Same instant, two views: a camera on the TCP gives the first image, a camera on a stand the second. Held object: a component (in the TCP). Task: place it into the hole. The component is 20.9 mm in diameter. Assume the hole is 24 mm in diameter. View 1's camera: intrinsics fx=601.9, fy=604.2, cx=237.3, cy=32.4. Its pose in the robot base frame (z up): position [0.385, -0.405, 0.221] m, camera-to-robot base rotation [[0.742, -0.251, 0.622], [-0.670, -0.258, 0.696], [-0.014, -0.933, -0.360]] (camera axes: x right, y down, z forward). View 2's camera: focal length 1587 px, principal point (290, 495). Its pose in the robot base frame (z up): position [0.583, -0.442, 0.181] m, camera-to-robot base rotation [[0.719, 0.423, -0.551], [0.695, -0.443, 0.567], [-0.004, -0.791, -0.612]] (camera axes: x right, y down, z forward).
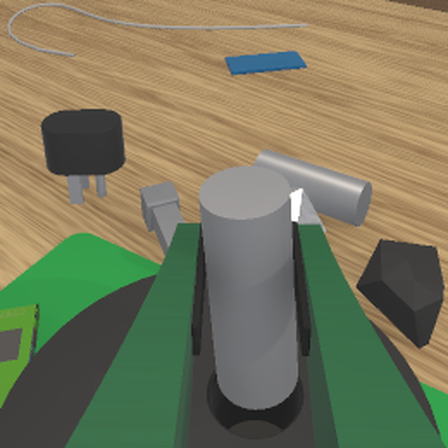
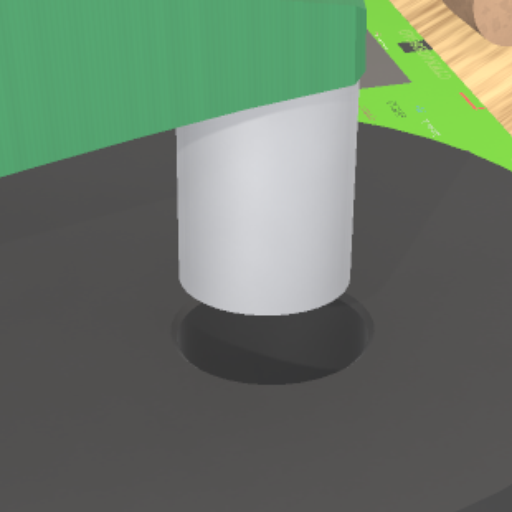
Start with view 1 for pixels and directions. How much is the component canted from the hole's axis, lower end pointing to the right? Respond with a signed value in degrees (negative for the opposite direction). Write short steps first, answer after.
Lower end at (257, 372)
50 mm back along its center line: (245, 207)
If it were straight, that would be at (256, 211)
The difference has a component of 11.2 px to the left
At about 4.37 px/mm, that's 11.2 / 4.37 = 2.6 mm
Its upper end leans asin(2.6 / 50) = 3° that way, so its lower end points to the right
Final answer: 3
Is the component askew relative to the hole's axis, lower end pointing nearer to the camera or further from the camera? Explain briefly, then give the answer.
If it were straight, the component would be seen about 40° from end-on
It's seen about 41° from end-on
Its upper end leans 41 - 40 = 1° further from the camera, so its lower end points nearer to the camera
Final answer: Nearer
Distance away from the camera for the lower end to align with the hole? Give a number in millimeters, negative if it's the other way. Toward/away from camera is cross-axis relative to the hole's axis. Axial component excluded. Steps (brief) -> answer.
View 1: lower end at (257, 372), hole at (255, 391)
View 2: lower end at (264, 274), hole at (272, 328)
Let g be the gap along the axis, d the offset away from view 1's camera, and s the offset to the right in view 1
s ≈ 0.6 mm
In view 1 it looks 4.3 mm out along the axis: 0.62 g + 0.79 d = 4.3
In view 2 it looks 6.5 mm out along the axis: 0.85 g + 0.01 d - 0.53 s = 6.5
Solving: g = 8.0 mm, d = -0.9 mm
Final answer: 0.9
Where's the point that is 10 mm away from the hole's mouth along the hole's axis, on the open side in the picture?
(254, 363)
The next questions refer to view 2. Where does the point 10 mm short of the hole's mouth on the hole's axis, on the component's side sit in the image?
(271, 257)
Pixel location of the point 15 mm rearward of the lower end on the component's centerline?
(266, 159)
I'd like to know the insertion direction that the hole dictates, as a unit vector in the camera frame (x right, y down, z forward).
[0.00, 0.79, 0.61]
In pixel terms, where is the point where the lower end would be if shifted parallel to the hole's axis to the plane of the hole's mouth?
(265, 331)
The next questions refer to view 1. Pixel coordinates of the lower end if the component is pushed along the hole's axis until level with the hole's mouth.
(257, 394)
